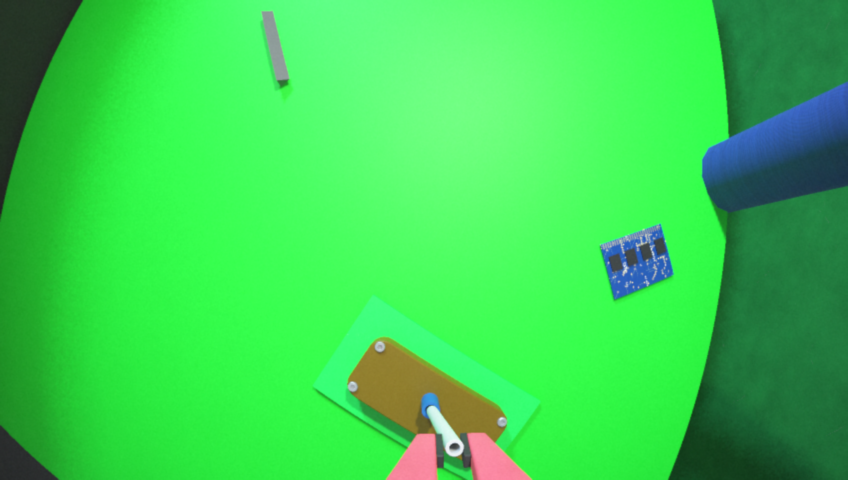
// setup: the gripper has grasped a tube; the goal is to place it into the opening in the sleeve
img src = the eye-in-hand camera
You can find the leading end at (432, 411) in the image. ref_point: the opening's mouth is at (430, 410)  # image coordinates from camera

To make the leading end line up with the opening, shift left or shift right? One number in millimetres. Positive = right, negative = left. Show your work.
Leading end at (432, 411), opening at (430, 410)
Gap along the axis ≈ 2.4 mm
Pushed straight in, it lands at (432, 409)
Its miss has a component of 1.3 px right
Scale that way ≈ 1.78 px/mm
Offset = 1.3 / 1.78 = 0.7 mm
Answer: -0.7
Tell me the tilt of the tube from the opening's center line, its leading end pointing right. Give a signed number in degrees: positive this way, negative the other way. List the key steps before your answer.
Leading end at (432, 411)
50 mm back along its center line: (442, 427)
If it were straight, that would be at (436, 449)
The difference has a component of 7.9 px right
At about 2.33 px/mm, that's 7.9 / 2.33 = 3.4 mm
Its rear end leans asin(3.4 / 50) = 4° that way, so its leading end points left
Answer: -4
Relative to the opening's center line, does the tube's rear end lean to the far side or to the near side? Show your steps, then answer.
Leading end at (432, 411)
50 mm back along its center line: (442, 427)
If it were straight, that would be at (436, 449)
The difference has a component of 20.1 px to the near side
At about 2.03 px/mm, that's 20.1 / 2.03 = 9.9 mm
Its rear end leans asin(9.9 / 50) = 11° that way, so its leading end points to the far side
Answer: Near side
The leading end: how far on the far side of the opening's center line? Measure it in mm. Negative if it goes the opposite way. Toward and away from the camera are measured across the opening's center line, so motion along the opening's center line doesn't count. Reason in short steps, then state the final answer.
Leading end at (432, 411), opening at (430, 410)
Gap along the axis ≈ 2.4 mm
Pushed straight in, it lands at (432, 409)
Its miss has a component of 0.5 px to the near side
Scale that way ≈ 1.62 px/mm
Offset = 0.5 / 1.62 = 0.3 mm
Answer: -0.3
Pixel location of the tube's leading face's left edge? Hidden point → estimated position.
(426, 411)
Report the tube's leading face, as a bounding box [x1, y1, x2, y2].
[426, 406, 437, 416]
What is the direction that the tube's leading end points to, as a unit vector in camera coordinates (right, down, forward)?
[-0.07, 0.29, 0.95]
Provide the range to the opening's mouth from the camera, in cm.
22.3 cm
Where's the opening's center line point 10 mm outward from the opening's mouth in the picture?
(431, 416)
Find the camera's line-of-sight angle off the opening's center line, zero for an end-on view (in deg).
20°
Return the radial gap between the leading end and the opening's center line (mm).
0.8 mm
